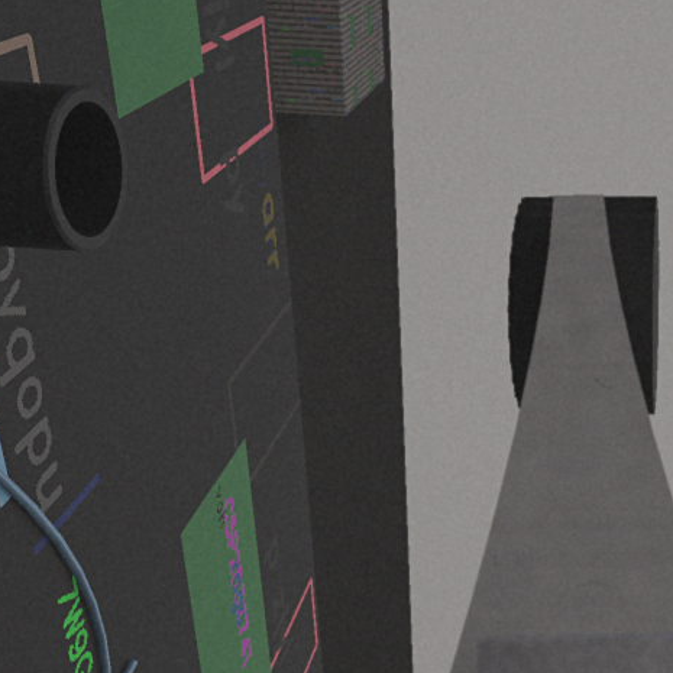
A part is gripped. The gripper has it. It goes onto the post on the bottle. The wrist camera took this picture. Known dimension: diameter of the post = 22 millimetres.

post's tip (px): (90, 169)
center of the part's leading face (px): (525, 304)
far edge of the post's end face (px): (127, 175)
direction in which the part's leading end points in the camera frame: [-1.00, -0.01, 0.09]
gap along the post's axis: 59 mm
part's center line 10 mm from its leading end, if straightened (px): (601, 309)
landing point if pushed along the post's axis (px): (81, 276)

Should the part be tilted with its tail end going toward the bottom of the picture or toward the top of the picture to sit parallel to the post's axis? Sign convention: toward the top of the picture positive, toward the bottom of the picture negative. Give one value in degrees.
-3

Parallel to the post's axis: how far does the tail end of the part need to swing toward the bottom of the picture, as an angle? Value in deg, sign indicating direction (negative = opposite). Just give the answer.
3

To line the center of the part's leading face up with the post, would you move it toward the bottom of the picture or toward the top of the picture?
up

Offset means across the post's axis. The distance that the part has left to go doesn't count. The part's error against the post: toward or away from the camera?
Toward

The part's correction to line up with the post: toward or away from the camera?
Away

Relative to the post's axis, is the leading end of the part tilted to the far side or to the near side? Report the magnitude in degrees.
3° to the far side
